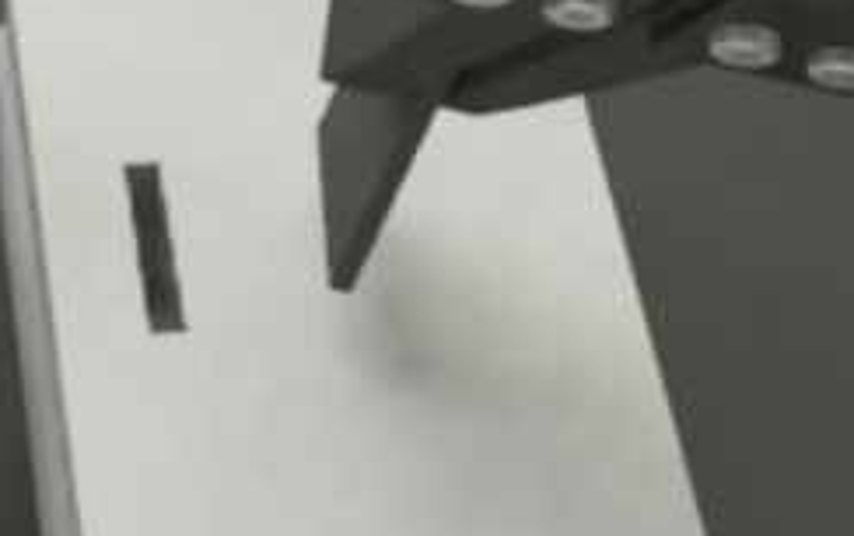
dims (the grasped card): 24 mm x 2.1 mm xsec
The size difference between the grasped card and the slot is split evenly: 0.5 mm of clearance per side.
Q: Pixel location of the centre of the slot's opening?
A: [154, 244]
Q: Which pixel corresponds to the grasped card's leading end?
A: [331, 211]
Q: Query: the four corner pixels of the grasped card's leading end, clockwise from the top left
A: [314, 129], [336, 135], [349, 296], [327, 289]
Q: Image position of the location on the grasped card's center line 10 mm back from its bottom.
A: [373, 122]
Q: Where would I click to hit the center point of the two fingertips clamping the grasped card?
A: [408, 6]
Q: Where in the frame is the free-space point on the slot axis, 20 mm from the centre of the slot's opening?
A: [147, 62]
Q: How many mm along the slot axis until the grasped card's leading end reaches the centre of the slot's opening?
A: 4.7 mm
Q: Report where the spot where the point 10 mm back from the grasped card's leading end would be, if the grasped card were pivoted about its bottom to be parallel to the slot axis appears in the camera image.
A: [331, 119]
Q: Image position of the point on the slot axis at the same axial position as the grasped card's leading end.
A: [152, 203]
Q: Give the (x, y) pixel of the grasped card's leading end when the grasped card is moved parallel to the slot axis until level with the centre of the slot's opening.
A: [332, 253]
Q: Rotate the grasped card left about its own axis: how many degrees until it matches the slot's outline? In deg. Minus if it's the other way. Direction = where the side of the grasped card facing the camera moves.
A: -5
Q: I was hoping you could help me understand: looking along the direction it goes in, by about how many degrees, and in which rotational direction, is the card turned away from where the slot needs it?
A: 5° clockwise
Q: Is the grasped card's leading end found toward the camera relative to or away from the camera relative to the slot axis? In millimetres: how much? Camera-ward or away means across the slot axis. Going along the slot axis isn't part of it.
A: toward, 1.9 mm
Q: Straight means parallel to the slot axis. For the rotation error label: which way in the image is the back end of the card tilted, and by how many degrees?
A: Right, 21°
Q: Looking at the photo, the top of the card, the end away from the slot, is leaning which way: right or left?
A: right
